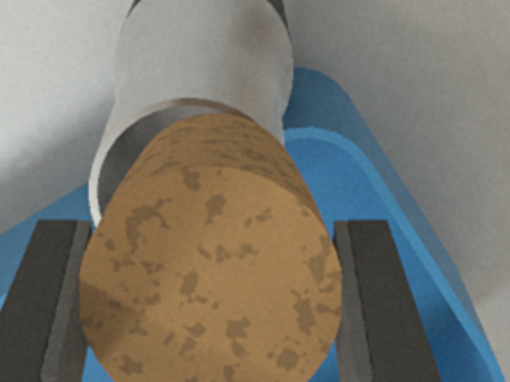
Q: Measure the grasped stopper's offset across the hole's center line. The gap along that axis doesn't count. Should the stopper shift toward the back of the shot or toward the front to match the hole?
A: Toward the back
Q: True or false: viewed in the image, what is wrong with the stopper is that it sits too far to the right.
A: True
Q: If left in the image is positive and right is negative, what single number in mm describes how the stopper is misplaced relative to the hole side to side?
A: -4.0 mm
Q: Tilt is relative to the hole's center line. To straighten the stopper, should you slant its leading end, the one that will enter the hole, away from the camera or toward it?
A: toward
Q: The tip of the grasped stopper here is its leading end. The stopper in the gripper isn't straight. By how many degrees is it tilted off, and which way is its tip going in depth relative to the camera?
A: 5°, tip away from the camera
